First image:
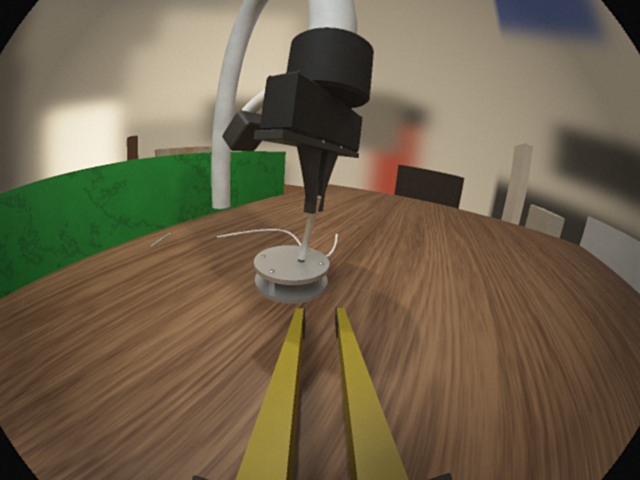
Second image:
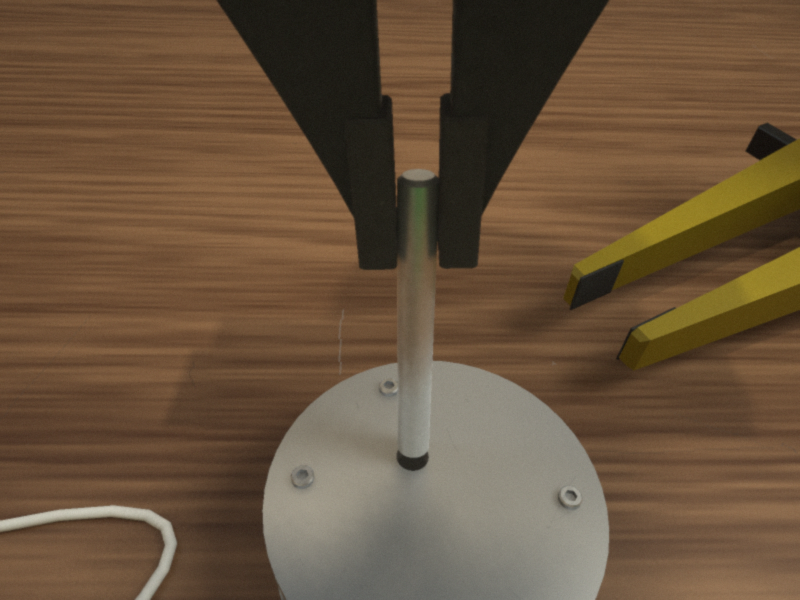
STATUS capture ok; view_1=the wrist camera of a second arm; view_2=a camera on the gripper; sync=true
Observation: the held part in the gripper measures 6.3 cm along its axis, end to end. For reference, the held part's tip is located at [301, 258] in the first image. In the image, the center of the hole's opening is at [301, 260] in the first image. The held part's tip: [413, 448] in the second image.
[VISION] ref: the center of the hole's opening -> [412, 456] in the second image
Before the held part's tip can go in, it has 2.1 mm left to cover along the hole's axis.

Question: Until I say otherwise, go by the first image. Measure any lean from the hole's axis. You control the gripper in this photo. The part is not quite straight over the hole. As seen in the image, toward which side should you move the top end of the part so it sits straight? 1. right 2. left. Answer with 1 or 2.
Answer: 2

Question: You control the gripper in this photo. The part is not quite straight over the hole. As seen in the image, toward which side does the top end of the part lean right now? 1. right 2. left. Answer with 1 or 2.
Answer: 1

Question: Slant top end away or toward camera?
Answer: away

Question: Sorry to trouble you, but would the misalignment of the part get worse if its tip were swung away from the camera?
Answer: Yes

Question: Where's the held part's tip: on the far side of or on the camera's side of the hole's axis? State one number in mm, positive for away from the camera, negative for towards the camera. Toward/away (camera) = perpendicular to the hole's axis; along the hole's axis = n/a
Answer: -0.4

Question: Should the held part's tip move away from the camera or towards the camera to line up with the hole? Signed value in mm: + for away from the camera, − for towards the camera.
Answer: 0.4

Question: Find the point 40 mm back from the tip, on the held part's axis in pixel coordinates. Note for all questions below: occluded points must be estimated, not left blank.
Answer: [311, 220]

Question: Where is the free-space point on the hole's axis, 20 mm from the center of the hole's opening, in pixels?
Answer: [302, 241]

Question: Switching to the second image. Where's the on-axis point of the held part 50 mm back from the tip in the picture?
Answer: [417, 246]

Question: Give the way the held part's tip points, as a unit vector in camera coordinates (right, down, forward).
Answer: [0.00, 0.84, 0.54]

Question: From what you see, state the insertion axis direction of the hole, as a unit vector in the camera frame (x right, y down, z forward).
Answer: [-0.03, 0.73, 0.68]

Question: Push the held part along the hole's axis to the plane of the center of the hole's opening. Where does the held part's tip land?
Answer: [412, 453]

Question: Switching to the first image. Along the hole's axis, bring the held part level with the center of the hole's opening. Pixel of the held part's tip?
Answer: [301, 260]
